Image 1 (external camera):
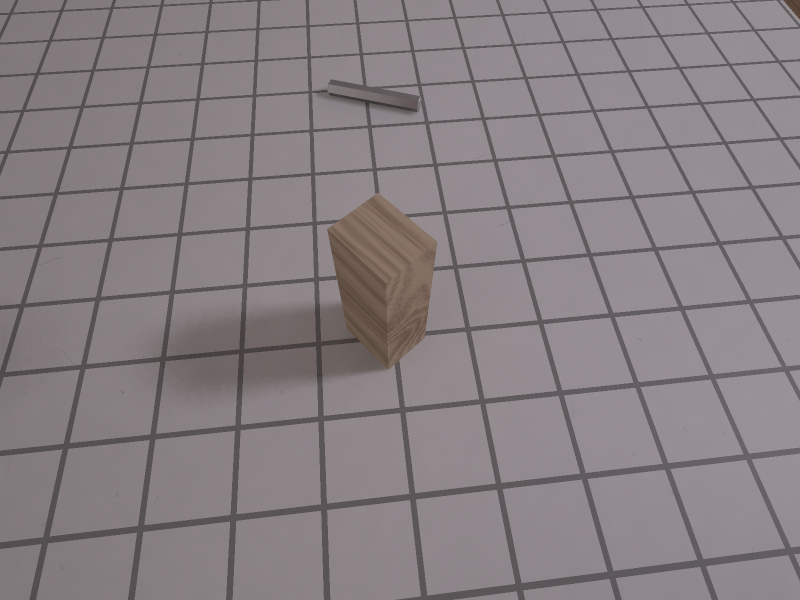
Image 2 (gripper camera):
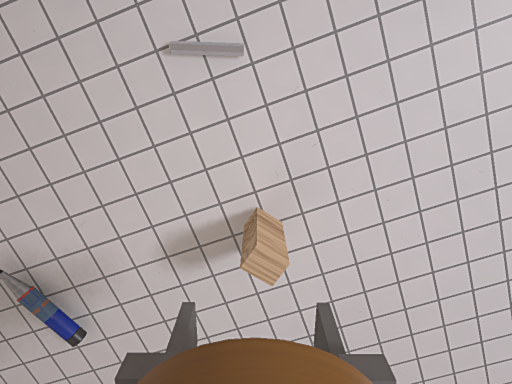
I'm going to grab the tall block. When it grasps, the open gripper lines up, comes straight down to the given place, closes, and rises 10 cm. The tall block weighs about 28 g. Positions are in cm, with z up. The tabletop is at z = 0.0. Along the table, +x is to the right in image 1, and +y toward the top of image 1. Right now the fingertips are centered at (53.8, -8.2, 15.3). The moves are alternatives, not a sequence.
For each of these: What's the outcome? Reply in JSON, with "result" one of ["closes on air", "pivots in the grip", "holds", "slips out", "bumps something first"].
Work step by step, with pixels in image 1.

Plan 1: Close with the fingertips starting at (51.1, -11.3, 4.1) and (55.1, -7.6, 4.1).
Open fingertips: (306, 313) and (413, 232)
Their height above the table: 4.1 cm
Way in: clear.
The fingers overlap it by 3.3 cm from their tips.
Width at the pads: 2.2 cm
Once gripped, the pads press on it head-on.
Weight: about 28 g
Center of mass: (384, 292), 0.9 cm horizontally from the middle of where it's gripped
The pads can hold that.
Answer: {"result": "holds"}

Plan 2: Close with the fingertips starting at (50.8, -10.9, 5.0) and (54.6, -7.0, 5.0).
Open fingertips: (294, 292) and (402, 207)
Their height above the table: 5.0 cm
Way in: clear.
The fingers overlap it by 2.4 cm from their tips.
Width at the pads: 2.2 cm
Once gripped, the pads press on it head-on.
Weight: about 28 g
Center of mass: (384, 292), 1.2 cm horizontally from the middle of where it's gripped
The pads can hold that.
Answer: {"result": "holds"}
